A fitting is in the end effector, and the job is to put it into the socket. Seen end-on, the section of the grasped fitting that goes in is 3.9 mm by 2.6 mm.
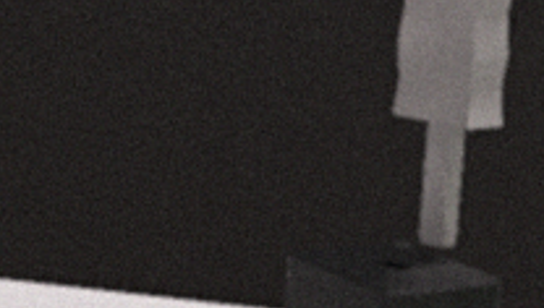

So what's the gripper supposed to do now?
Twist the fitting 8° clockwise, as seen from its upper end. Move the fitting 0.0044 m left and 0.0094 m closer to the camera. Then push it straight in.
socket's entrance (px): [395, 265]
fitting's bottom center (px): [437, 243]
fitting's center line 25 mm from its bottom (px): [454, 25]
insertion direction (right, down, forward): [-0.09, 0.95, 0.31]
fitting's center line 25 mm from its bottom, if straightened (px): [460, 26]
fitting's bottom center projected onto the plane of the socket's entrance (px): [436, 249]
